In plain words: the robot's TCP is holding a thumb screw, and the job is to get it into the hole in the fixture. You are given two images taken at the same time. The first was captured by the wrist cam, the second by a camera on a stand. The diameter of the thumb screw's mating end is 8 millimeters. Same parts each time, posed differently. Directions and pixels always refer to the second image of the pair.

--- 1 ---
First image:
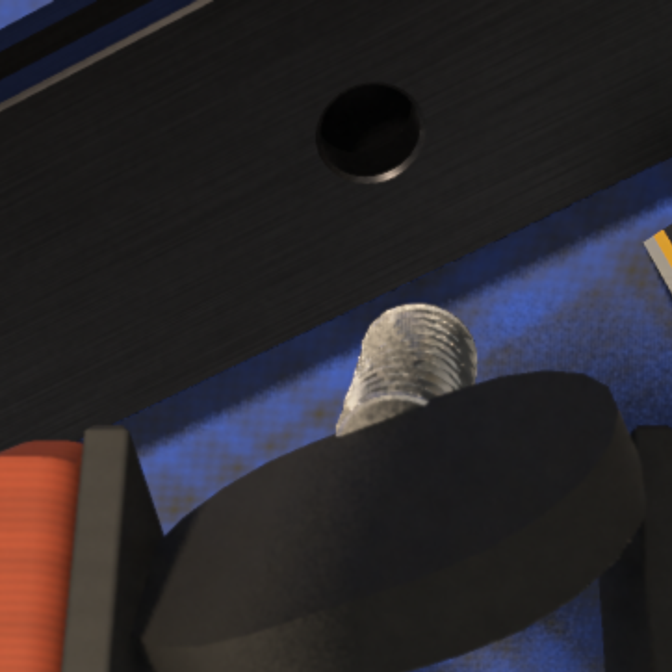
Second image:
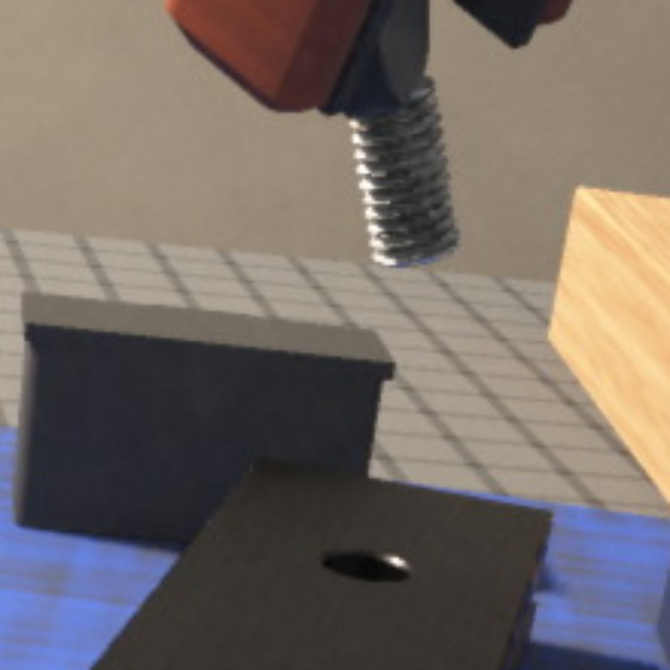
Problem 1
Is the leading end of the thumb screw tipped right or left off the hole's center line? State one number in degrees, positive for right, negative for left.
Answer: 19
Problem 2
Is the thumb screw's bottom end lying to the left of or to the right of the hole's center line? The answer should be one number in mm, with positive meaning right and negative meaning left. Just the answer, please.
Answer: 0.1
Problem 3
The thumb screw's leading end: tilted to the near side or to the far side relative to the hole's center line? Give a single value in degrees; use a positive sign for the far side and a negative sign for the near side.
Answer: 8
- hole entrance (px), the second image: [366, 565]
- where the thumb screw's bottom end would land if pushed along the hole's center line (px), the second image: [366, 571]

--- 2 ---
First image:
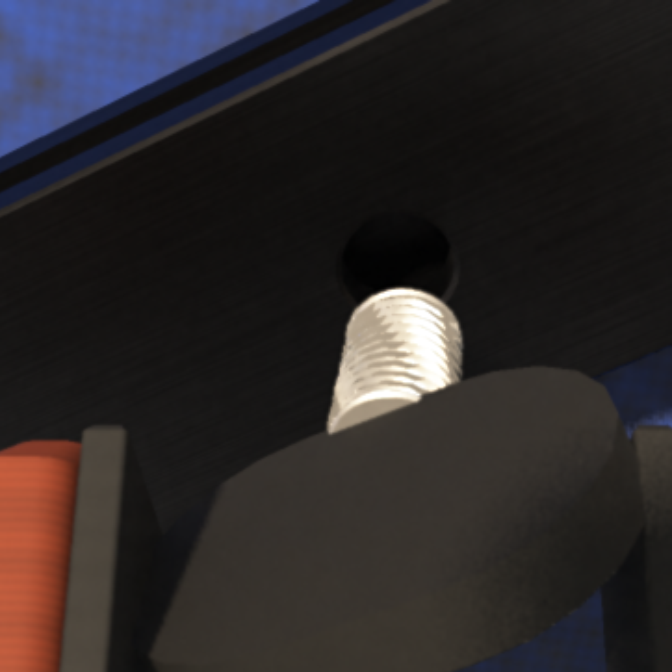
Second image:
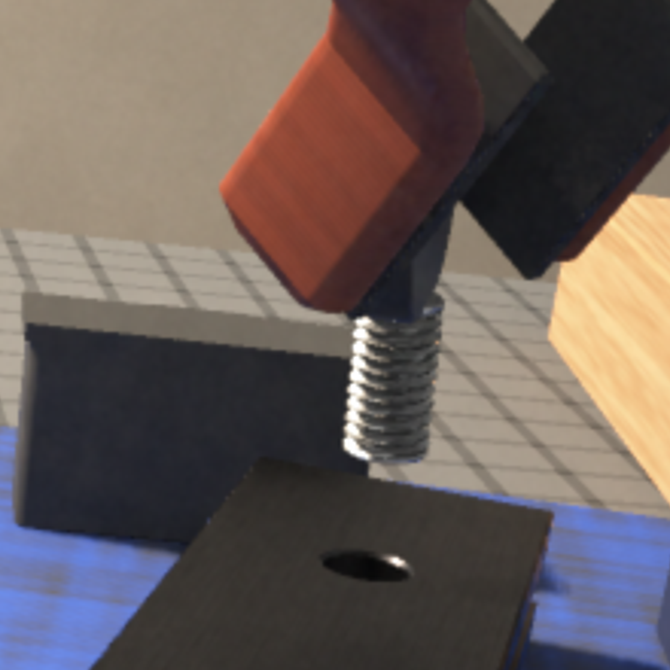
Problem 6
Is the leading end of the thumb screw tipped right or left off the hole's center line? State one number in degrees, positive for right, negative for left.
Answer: 3
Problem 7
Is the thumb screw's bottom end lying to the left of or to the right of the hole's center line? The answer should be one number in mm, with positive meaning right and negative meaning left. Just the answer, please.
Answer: 0.1
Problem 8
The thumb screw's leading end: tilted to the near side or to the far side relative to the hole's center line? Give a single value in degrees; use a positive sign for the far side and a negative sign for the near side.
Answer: 5
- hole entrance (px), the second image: [366, 565]
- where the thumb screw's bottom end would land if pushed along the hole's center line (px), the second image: [367, 565]

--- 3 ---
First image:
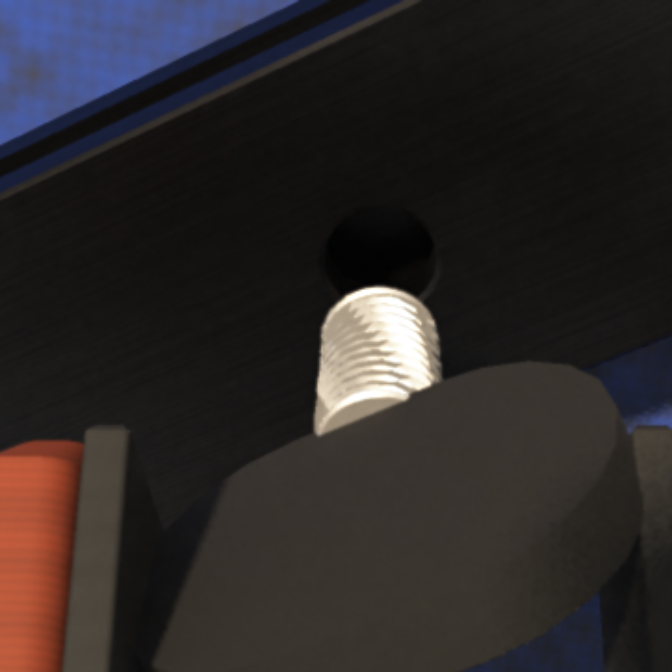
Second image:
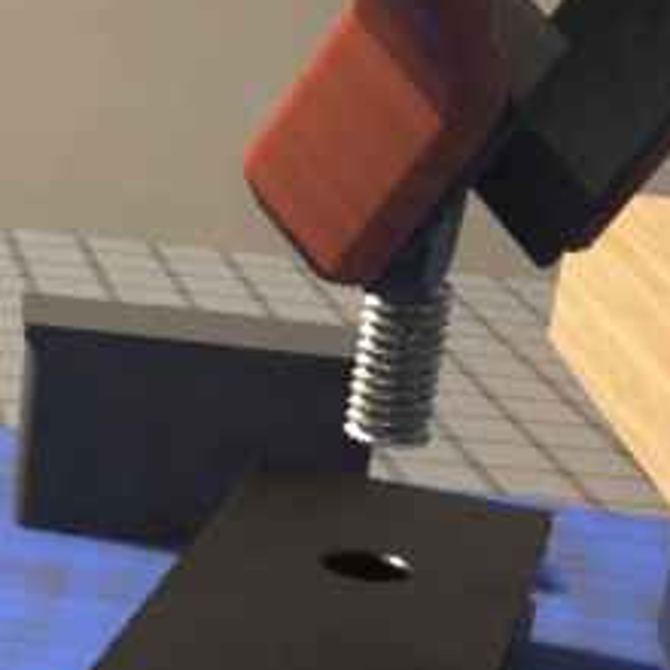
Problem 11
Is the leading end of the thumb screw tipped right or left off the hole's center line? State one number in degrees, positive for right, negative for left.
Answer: 0
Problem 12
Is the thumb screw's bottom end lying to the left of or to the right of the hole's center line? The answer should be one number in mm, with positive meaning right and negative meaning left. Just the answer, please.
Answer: 0.0
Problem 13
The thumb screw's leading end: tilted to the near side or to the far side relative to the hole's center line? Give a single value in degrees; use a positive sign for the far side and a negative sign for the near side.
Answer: 0
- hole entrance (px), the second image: [366, 565]
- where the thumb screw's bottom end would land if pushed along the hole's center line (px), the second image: [366, 565]

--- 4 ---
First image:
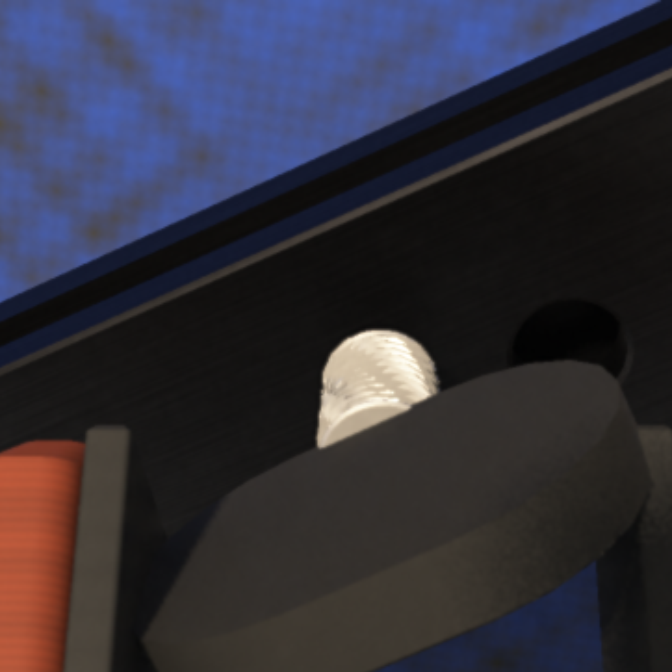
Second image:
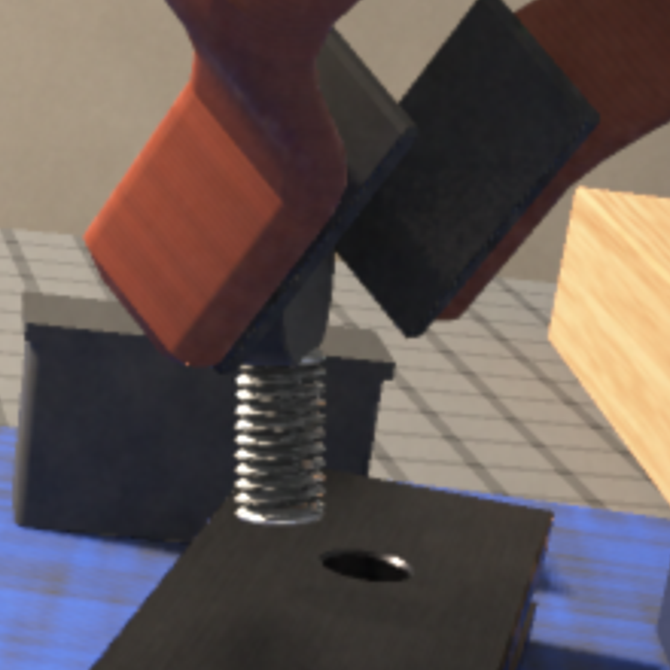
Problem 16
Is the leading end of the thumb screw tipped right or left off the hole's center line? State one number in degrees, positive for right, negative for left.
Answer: 8
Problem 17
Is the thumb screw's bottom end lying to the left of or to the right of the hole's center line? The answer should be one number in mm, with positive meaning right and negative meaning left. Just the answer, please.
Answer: -8.4
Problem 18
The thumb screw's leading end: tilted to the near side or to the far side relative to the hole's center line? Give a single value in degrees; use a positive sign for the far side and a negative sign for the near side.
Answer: -6
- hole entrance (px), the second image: [366, 565]
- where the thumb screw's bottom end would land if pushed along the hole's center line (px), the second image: [270, 587]
